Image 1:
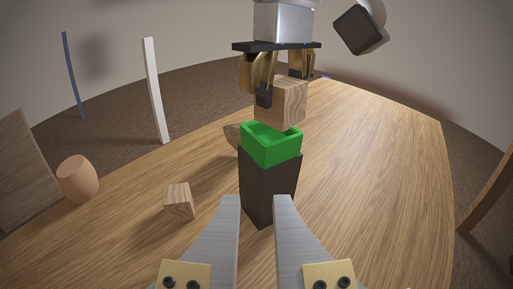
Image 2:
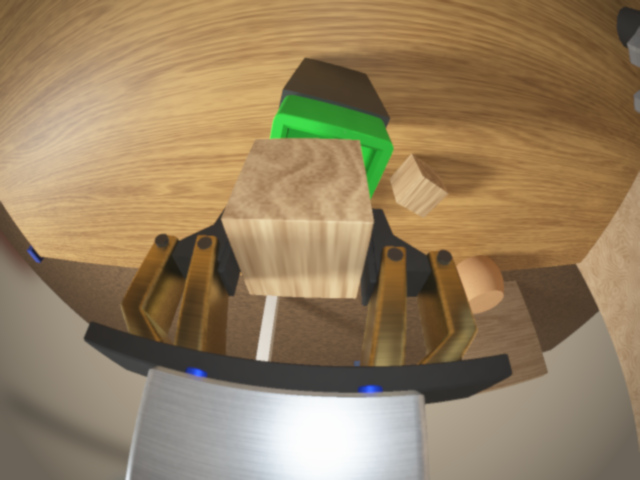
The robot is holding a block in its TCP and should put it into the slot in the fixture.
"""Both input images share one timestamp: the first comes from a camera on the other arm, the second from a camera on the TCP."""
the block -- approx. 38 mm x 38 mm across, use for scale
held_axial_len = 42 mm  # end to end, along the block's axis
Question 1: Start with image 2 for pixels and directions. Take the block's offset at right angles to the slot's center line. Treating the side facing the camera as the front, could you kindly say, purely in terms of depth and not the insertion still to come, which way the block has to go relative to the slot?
Toward the back
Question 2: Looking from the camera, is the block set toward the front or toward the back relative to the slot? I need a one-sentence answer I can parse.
It is set toward the front.
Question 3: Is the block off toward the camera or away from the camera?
toward the camera
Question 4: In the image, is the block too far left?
Yes
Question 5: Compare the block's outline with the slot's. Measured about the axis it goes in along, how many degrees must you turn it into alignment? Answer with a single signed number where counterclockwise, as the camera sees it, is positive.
-13.9 degrees
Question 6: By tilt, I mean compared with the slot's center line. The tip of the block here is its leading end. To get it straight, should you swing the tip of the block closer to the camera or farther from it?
farther
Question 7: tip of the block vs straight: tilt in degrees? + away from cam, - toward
-2.6°
